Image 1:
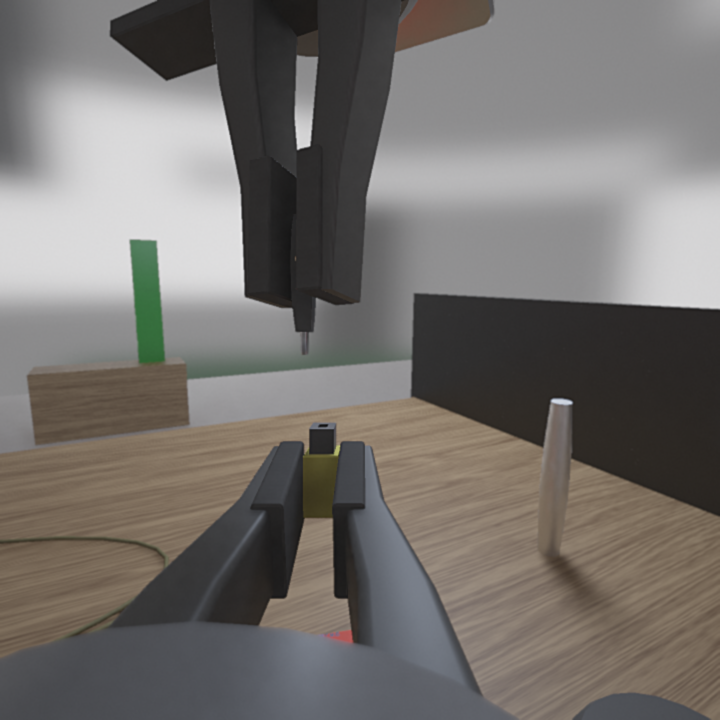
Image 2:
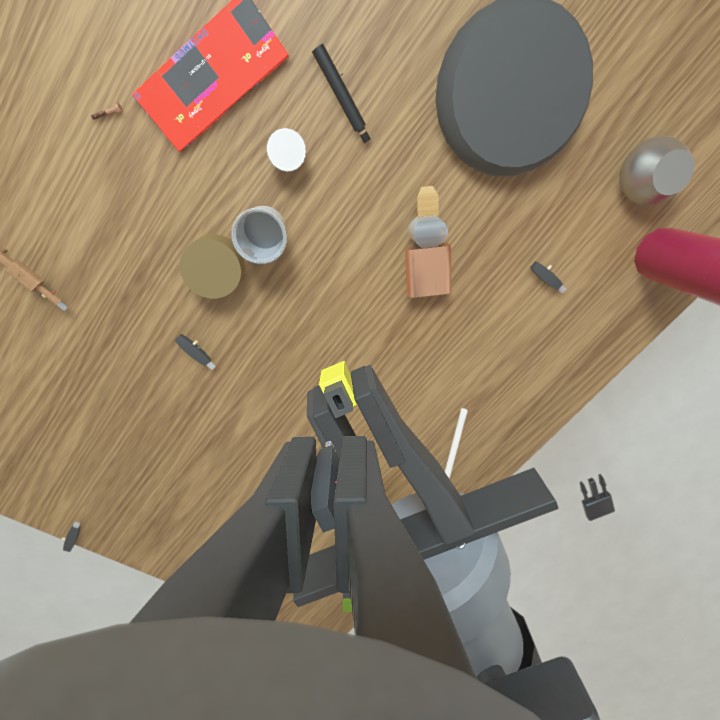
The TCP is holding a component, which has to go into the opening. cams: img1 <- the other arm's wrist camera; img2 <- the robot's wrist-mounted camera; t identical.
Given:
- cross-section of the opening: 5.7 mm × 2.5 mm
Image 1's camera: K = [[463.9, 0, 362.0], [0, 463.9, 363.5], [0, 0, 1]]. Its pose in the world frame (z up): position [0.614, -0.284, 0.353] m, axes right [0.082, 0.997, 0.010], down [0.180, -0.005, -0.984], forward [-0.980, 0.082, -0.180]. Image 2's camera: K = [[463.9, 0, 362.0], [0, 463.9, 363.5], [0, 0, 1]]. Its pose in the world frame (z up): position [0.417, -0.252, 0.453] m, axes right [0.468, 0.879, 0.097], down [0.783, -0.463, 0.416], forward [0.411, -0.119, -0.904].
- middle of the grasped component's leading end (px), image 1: (305, 354)
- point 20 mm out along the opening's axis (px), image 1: (322, 353)

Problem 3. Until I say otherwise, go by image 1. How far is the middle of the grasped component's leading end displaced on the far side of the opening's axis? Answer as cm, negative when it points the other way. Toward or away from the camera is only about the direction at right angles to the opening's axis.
-0.5

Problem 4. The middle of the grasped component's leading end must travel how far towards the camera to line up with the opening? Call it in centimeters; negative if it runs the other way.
-0.5
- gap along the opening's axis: 2.0 cm

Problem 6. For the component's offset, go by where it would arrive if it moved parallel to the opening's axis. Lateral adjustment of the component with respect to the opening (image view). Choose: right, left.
Right
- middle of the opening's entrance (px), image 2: (338, 402)
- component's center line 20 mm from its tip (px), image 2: (328, 481)

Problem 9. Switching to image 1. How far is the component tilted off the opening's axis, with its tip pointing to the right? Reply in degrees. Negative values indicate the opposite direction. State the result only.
1

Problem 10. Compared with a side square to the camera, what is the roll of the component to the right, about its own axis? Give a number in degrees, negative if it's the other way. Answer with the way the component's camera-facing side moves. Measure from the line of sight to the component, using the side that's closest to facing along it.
-8
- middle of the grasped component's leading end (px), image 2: (331, 446)
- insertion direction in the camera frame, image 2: [-0.03, -0.30, 0.95]
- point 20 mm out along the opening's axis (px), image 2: (337, 427)
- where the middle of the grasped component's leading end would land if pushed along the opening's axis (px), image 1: (305, 428)
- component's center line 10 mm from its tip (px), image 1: (304, 317)
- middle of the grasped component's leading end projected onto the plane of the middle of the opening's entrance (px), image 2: (333, 419)
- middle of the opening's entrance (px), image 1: (323, 425)

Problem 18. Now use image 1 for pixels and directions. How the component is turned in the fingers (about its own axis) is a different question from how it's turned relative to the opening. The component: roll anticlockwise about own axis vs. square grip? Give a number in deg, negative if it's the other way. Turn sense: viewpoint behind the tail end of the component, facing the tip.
21
